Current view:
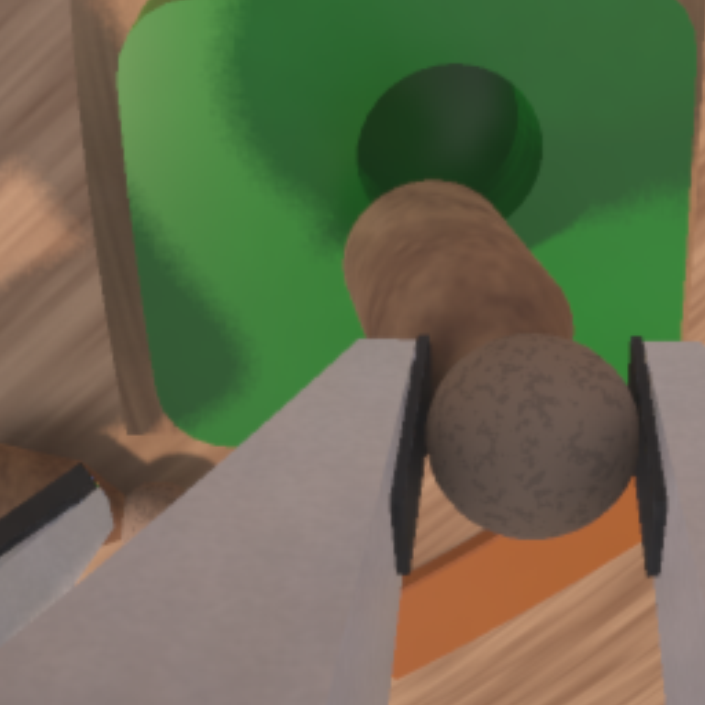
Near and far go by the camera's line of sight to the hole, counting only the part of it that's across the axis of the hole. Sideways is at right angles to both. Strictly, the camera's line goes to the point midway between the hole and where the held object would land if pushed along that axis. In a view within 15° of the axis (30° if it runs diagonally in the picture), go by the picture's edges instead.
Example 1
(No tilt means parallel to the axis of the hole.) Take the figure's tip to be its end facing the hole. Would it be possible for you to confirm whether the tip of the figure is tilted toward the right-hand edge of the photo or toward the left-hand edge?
It is tilted toward the left-hand edge.
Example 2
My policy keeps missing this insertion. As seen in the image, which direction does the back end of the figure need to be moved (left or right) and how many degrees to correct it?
Left, 4 degrees
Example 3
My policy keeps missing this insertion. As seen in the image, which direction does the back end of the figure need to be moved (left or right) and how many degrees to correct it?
Left, 4 degrees
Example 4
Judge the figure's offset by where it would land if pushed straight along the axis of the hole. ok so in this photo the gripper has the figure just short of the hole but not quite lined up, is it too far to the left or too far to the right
too far to the left
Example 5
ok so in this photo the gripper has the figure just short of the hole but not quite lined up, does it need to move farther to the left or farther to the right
farther to the right
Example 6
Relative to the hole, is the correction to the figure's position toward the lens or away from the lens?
Toward the lens
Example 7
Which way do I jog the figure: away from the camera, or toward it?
toward
